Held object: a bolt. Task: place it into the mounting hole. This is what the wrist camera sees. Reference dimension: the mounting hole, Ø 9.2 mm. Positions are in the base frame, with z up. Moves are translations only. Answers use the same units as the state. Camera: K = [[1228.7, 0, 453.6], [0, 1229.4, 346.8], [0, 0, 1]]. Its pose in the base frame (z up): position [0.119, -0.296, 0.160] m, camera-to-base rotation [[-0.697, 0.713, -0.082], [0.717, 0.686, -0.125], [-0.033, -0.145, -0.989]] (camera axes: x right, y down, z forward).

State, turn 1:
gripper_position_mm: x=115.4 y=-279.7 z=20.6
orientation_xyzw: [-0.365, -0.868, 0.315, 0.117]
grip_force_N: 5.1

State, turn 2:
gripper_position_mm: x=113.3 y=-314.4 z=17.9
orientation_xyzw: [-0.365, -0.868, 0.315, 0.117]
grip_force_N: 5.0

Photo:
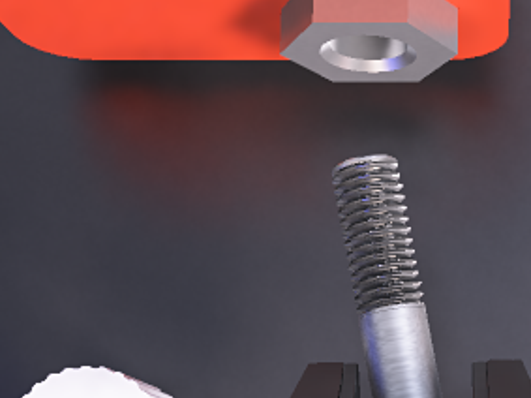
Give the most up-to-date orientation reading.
[-0.365, -0.868, 0.315, 0.117]

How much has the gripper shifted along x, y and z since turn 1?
x=-2.1 y=-34.7 z=-2.7

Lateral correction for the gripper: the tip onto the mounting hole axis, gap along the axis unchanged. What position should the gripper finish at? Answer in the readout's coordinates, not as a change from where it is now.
x=113.3 y=-314.3 z=16.4
